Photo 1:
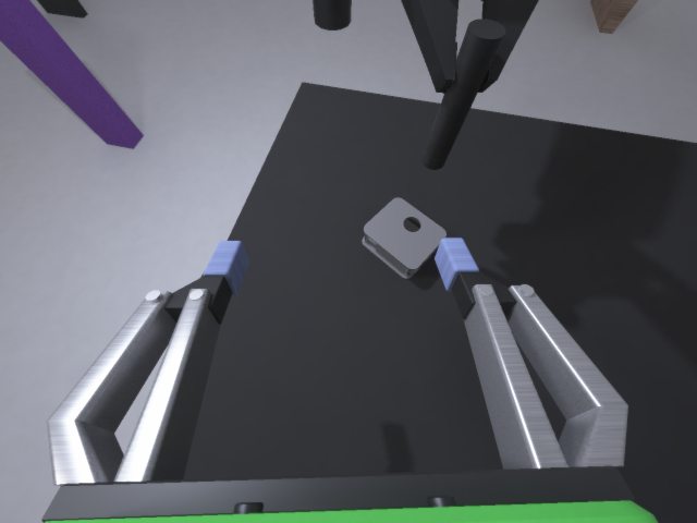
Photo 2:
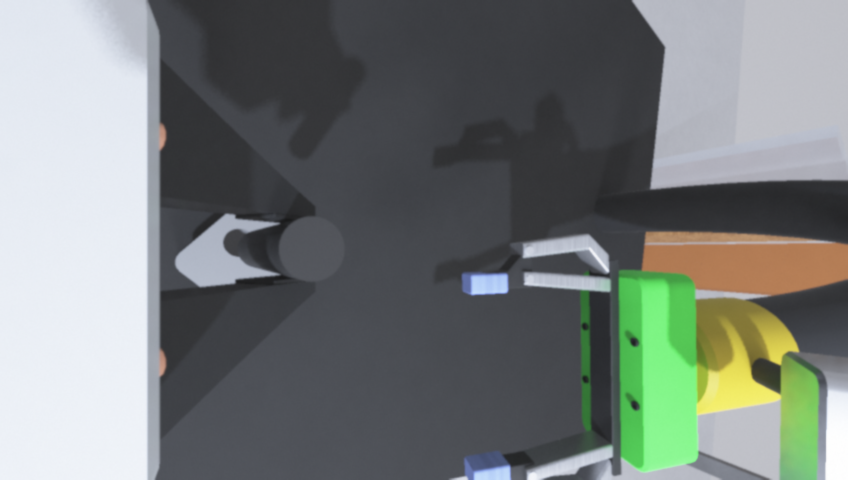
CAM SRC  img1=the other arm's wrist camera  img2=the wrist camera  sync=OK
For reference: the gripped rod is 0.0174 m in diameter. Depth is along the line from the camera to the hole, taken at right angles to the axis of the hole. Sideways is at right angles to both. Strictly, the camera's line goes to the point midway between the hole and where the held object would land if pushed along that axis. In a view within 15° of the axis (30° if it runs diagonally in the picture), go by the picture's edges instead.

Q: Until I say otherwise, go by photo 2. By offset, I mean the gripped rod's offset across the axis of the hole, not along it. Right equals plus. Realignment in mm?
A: 2.2 mm
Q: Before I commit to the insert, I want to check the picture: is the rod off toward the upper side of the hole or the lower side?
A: It's off toward the lower side in the picture.
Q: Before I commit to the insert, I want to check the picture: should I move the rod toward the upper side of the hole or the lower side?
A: Move it toward the upper side in the picture.
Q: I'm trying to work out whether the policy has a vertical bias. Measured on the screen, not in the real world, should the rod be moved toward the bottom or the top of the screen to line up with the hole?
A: Top
